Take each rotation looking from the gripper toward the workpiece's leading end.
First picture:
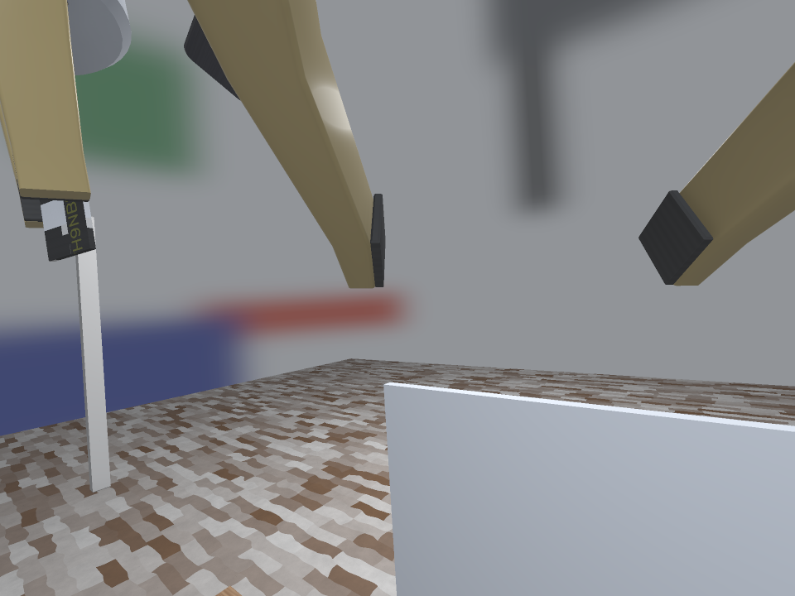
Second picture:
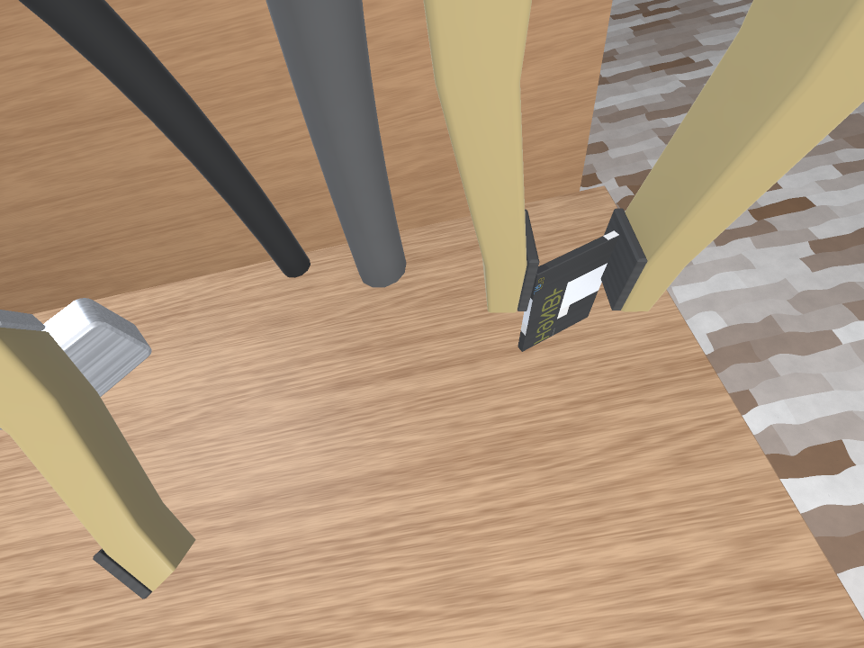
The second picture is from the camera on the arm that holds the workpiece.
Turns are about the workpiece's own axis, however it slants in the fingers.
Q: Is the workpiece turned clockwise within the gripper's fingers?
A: No
